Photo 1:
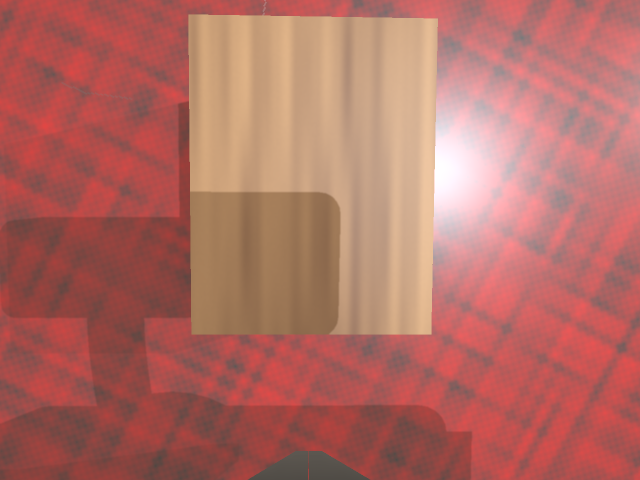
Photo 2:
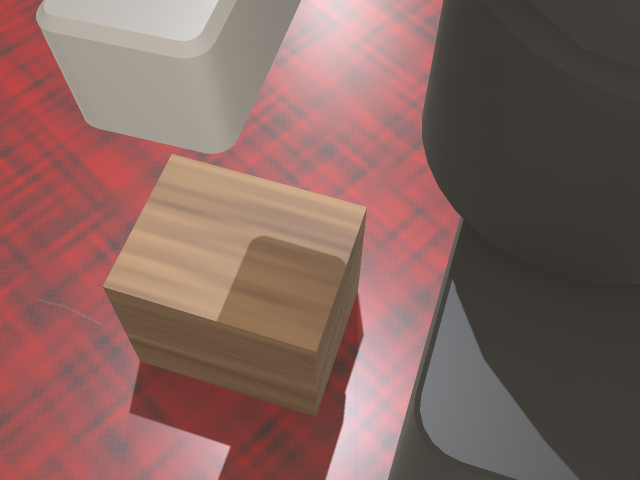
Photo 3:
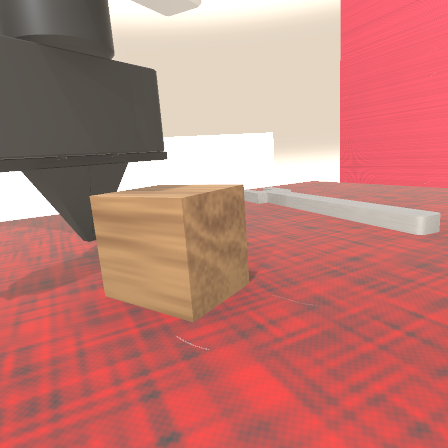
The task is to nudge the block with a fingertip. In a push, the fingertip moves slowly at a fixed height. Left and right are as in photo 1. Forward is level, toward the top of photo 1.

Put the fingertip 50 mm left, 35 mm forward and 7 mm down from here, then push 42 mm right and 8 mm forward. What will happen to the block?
It slides, and turns counterclockwise by about 45° (seen from above).
